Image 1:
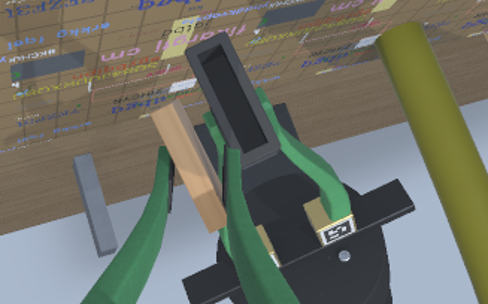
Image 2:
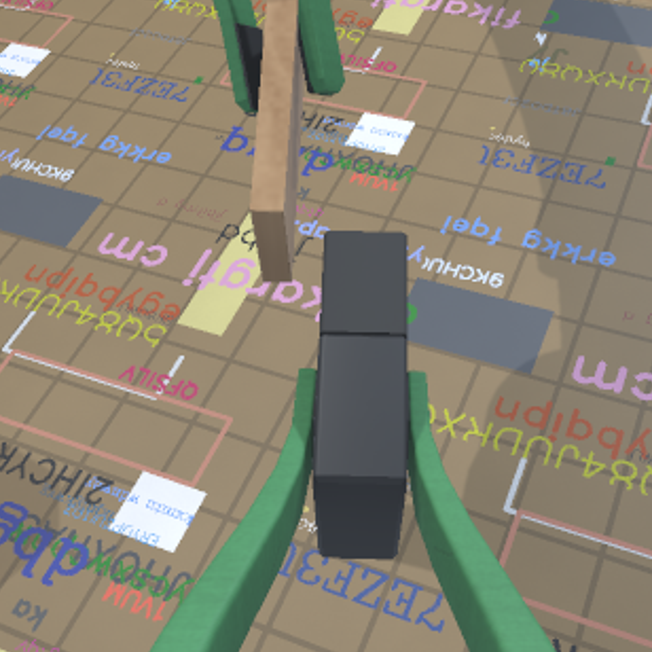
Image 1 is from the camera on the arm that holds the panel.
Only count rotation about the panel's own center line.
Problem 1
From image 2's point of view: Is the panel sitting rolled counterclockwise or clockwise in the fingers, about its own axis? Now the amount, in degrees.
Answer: Clockwise, 28.7 degrees
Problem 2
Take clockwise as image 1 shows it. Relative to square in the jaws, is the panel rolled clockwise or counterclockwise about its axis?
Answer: Counterclockwise
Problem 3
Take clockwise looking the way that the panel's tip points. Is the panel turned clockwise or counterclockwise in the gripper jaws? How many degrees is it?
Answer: Counterclockwise, 28.7 degrees
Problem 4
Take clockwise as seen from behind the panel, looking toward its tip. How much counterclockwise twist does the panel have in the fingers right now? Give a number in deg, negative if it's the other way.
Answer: 28.7
